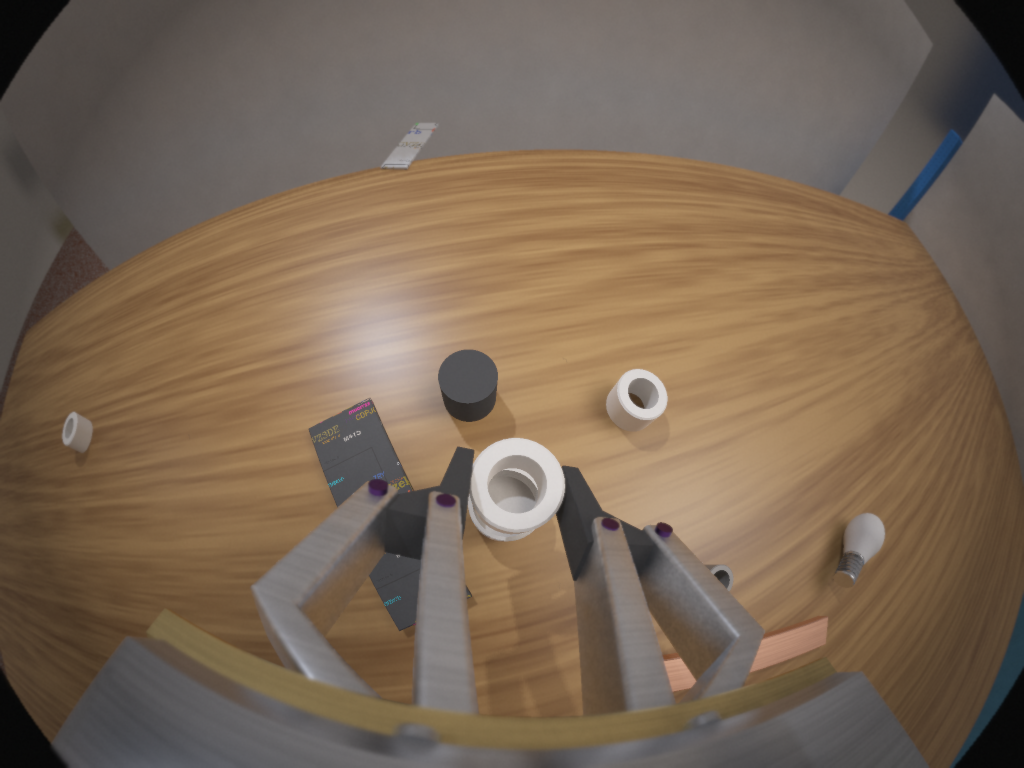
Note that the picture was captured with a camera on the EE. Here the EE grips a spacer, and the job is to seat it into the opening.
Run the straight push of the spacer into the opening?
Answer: Yes. It's lined up and straight, so push it straight in.
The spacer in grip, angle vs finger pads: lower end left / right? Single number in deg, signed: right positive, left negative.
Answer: 5.8
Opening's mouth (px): (506, 503)
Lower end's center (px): (512, 493)
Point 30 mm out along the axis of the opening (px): (512, 492)
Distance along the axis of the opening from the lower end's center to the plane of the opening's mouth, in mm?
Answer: Can't tell exactly when looking along the axis: roughly 24 to 40 mm. A side view would help.
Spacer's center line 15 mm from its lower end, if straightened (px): (516, 485)
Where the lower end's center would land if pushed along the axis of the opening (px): (507, 503)
